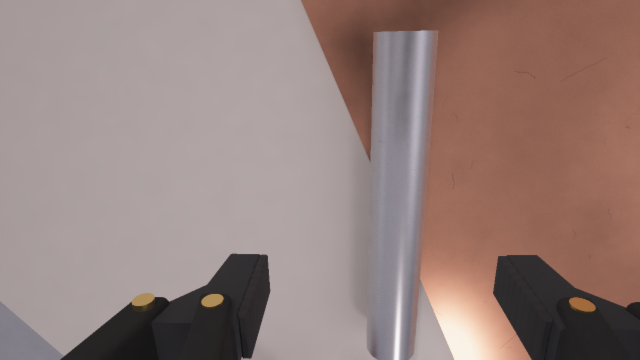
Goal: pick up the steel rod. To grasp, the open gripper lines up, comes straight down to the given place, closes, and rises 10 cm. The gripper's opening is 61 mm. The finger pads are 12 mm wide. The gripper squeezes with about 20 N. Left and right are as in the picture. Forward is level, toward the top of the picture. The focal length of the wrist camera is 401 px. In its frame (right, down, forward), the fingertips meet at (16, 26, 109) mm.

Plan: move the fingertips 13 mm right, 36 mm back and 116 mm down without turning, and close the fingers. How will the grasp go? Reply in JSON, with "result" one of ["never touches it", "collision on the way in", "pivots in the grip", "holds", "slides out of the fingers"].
{"result": "holds"}

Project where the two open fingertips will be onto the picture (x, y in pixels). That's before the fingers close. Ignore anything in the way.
(328, 215) and (435, 215)

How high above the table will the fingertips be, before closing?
14 mm

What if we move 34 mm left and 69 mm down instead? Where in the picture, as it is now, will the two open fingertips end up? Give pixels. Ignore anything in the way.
(220, 184) and (358, 183)

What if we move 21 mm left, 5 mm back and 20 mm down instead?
(216, 250) and (404, 251)

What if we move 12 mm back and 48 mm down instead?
(290, 231) and (445, 231)

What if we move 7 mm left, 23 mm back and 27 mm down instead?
(266, 286) and (438, 288)

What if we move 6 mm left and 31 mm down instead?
(267, 222) and (444, 223)

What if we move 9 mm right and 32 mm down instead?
(309, 222) and (487, 222)

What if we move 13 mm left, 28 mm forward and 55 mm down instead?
(258, 130) and (418, 128)

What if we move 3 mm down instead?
(270, 267) and (491, 269)
